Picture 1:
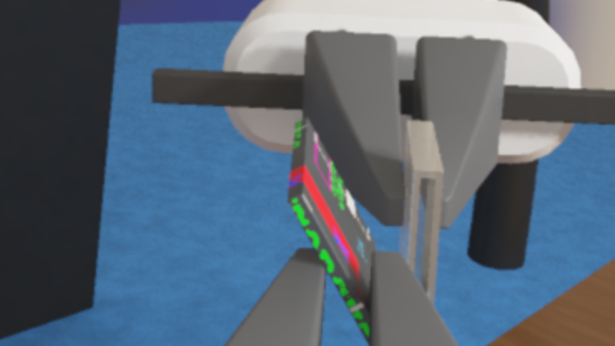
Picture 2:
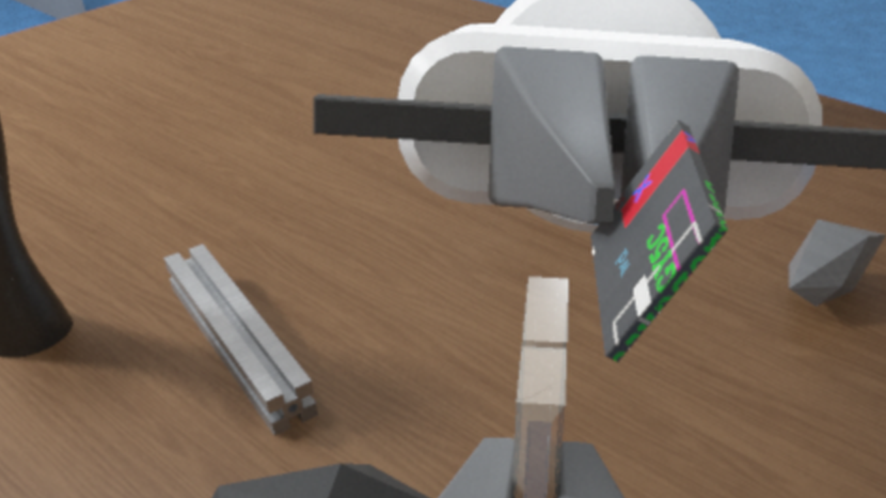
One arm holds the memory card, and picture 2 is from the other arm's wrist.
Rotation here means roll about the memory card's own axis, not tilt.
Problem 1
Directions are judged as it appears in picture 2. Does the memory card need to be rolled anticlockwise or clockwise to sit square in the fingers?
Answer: Anticlockwise
